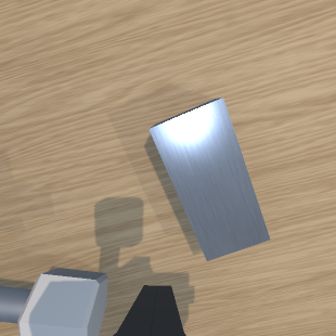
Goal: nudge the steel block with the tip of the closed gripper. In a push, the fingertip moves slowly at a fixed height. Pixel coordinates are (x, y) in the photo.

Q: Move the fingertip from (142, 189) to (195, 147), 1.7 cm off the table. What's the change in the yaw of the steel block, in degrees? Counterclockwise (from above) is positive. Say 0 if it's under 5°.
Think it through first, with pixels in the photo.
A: In the photo, it goes mostly right.
The center of mass is at (211, 180).
The push's line passes above the center of mass.
Pushing right, above the center of mass, turns it clockwise.
Answer: -33
